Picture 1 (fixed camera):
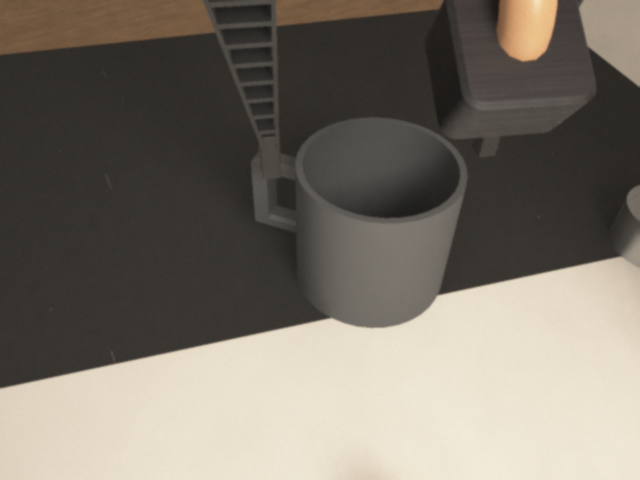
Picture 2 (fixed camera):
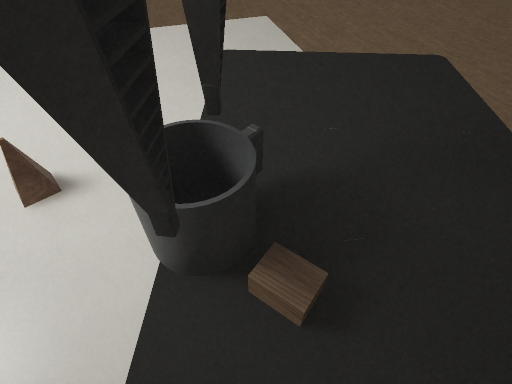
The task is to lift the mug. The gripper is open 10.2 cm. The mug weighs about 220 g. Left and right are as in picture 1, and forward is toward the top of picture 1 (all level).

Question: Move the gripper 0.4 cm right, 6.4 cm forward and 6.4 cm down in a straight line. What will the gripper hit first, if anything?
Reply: The mug
